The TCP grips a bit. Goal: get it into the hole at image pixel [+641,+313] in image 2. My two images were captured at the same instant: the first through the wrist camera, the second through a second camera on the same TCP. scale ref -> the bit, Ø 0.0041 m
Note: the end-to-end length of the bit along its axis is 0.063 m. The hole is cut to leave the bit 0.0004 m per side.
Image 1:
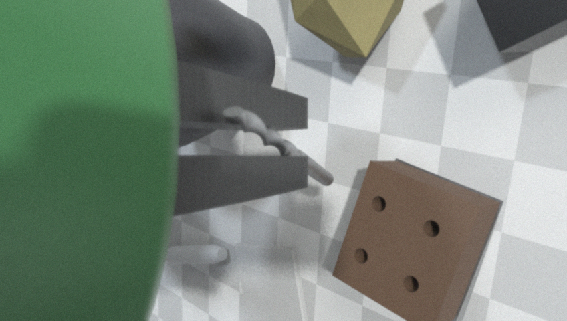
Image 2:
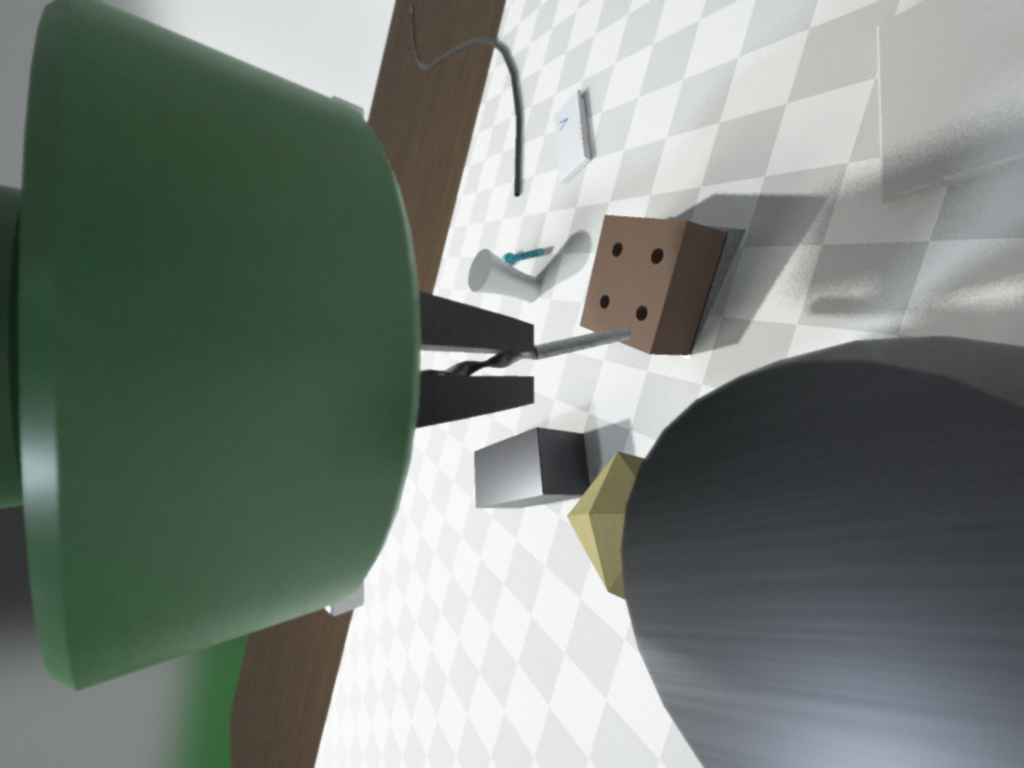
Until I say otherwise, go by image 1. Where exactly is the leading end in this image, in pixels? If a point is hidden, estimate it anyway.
(327, 179)
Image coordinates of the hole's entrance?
(378, 203)
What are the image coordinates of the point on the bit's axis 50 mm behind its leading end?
(261, 132)
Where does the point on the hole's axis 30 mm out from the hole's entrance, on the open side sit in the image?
(324, 211)
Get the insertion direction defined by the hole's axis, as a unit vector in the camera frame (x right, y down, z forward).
[0.62, 0.01, 0.79]
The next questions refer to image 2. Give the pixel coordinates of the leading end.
(627, 332)
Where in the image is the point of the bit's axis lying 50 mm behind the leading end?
(456, 370)
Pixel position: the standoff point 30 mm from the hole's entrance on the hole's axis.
(568, 305)
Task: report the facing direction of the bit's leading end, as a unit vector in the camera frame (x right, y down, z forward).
[0.94, -0.22, 0.24]
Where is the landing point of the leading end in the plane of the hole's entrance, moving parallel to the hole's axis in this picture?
(664, 335)
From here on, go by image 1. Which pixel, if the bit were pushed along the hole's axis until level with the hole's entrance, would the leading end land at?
(354, 178)
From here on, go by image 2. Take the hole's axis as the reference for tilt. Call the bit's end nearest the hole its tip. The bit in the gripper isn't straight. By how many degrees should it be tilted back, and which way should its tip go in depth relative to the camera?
15°, tip away from the camera
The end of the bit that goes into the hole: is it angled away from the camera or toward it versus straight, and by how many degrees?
Toward the camera, 15°
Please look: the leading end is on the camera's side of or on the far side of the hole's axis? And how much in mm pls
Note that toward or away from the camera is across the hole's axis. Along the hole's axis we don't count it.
Camera's side, 10 mm
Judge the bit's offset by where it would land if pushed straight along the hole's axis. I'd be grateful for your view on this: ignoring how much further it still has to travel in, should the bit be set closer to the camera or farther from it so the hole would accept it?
farther
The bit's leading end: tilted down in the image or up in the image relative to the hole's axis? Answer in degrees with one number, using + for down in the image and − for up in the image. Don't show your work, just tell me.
-16
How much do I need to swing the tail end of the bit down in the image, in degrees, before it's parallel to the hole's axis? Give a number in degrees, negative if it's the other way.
-16
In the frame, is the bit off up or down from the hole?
down
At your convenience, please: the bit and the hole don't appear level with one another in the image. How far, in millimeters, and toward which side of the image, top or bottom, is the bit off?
Toward the bottom, 6 mm
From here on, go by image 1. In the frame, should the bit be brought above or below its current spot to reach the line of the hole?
Below
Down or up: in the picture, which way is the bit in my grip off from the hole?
up
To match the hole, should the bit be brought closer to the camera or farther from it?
Closer
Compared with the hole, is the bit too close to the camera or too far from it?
Too far
